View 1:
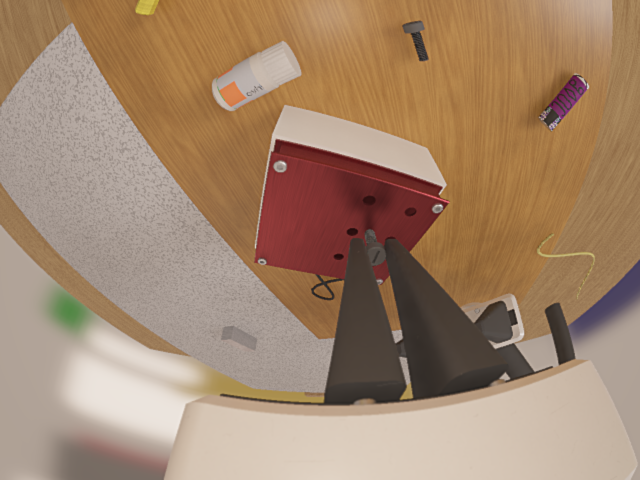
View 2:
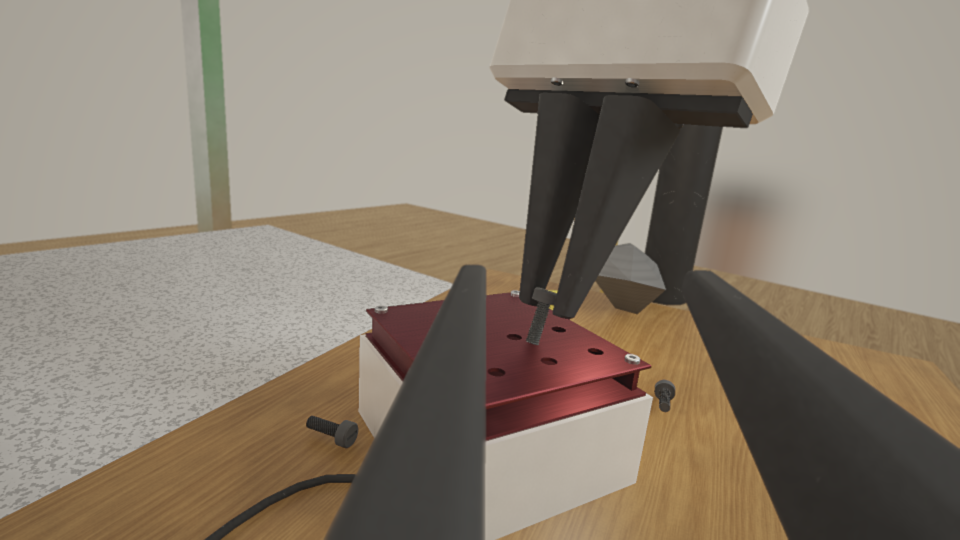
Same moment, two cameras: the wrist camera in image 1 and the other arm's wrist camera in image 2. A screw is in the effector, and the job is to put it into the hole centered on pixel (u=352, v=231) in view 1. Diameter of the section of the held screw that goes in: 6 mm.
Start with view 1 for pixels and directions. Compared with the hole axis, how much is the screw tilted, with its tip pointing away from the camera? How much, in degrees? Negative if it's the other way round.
17
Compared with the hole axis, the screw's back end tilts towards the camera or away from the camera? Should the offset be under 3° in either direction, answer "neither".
towards
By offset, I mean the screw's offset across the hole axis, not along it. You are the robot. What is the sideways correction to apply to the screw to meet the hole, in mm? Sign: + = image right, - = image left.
-9.5 mm
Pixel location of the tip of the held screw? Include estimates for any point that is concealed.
(369, 233)
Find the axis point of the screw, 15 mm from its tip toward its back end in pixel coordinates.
(373, 248)
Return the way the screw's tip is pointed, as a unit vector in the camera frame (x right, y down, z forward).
[0.02, -0.53, 0.85]
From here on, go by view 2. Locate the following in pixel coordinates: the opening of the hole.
(514, 337)
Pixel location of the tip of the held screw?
(531, 342)
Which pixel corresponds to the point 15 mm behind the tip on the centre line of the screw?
(542, 308)
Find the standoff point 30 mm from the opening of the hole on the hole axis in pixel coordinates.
(521, 270)
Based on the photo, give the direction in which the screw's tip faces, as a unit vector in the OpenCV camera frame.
[-0.30, 0.95, 0.06]
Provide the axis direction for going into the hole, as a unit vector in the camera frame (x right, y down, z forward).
[-0.08, 0.96, 0.28]
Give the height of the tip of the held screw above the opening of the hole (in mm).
1.0
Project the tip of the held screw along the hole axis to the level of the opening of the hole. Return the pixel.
(531, 344)
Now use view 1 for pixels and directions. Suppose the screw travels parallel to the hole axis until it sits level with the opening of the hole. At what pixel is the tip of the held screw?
(369, 232)
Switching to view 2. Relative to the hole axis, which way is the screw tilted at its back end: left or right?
right
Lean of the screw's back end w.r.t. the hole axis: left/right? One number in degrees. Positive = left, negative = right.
-11
